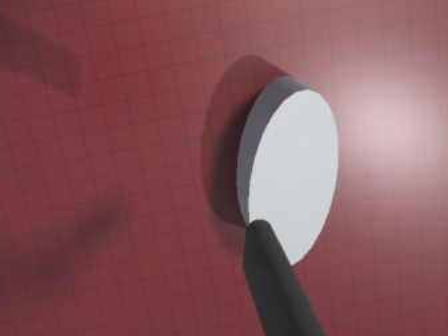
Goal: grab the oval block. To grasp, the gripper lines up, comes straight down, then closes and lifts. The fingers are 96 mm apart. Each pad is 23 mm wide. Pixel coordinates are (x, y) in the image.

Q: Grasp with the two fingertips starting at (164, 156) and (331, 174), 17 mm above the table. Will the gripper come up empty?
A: No.
